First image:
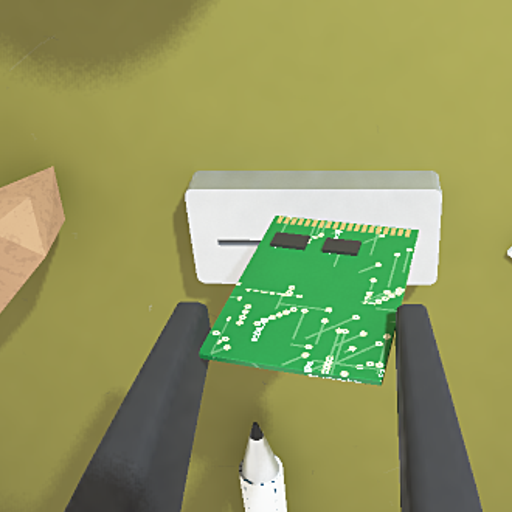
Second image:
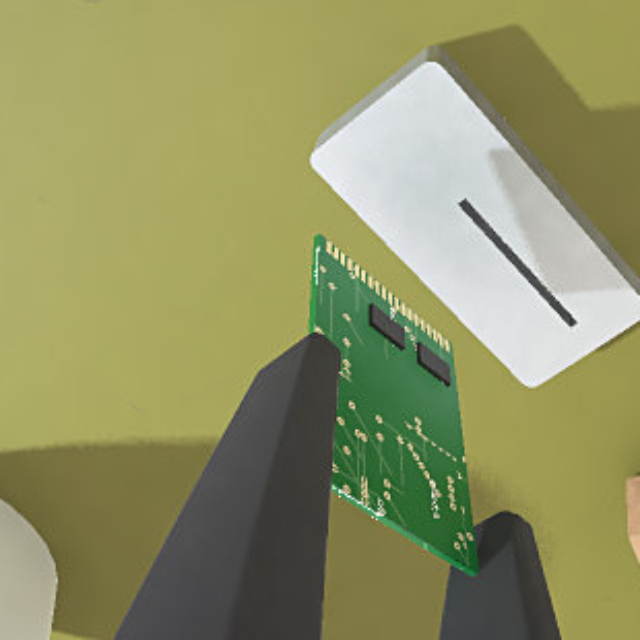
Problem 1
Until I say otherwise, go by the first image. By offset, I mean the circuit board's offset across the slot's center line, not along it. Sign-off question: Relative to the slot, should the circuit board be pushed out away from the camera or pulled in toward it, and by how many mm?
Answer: Out away from the camera, 22 mm
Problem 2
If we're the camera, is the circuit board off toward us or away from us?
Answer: toward us
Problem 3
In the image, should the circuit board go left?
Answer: Yes
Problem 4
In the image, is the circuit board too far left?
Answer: No
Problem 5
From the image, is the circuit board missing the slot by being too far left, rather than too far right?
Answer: No
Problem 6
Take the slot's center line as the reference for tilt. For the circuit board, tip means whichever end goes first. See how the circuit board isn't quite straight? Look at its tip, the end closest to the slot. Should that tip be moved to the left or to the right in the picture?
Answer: Left
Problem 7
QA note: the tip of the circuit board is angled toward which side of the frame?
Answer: Right
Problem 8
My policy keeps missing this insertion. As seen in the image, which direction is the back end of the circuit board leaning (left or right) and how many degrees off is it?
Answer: Left, 11 degrees
